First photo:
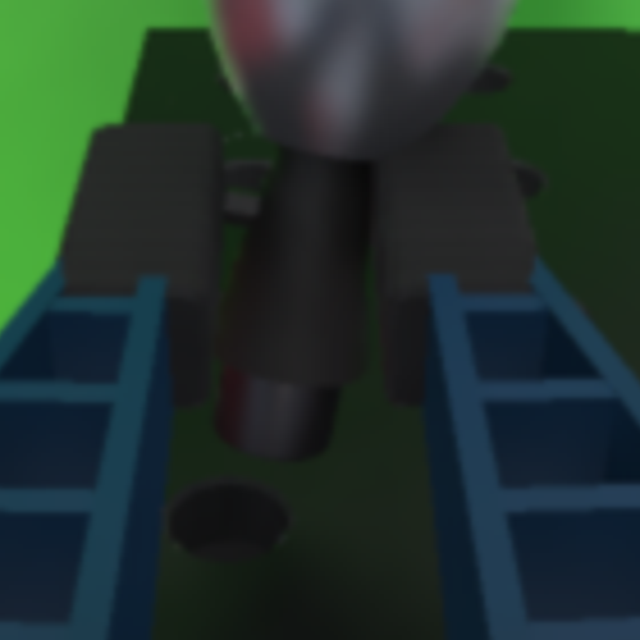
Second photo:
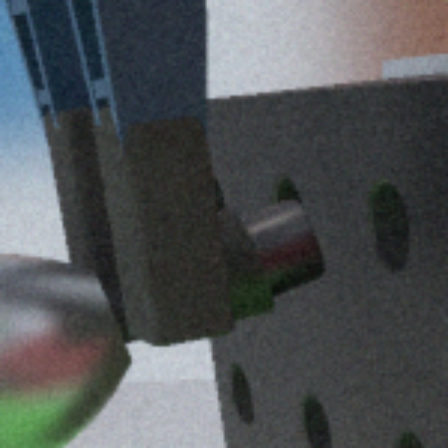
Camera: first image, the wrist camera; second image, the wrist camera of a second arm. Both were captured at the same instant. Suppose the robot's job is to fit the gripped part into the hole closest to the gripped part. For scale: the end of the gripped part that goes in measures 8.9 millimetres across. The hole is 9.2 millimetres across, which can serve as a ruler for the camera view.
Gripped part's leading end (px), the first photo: (270, 435)
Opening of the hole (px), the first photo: (227, 517)
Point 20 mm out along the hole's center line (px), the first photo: (219, 299)
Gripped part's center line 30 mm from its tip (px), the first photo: (346, 36)
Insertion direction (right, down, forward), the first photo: [0.01, 0.90, 0.44]
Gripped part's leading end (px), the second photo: (308, 237)
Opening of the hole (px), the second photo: (387, 226)
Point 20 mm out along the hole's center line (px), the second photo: (214, 254)
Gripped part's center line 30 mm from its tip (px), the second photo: (47, 342)
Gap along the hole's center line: 8 mm
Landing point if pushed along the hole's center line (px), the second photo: (374, 227)
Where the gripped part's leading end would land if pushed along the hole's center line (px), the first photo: (272, 516)
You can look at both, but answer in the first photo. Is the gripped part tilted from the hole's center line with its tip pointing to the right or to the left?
Left
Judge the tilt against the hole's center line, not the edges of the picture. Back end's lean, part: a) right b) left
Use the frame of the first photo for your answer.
a
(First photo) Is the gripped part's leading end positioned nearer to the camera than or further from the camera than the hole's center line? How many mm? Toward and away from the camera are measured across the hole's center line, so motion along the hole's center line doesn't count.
0 mm
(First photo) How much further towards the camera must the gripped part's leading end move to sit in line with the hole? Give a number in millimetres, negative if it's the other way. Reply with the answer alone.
0
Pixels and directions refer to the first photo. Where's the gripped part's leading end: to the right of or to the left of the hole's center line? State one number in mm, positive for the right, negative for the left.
+3
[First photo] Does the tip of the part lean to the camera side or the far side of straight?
It leans to the camera side, by 13°.
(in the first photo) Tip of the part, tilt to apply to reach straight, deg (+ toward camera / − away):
-13°
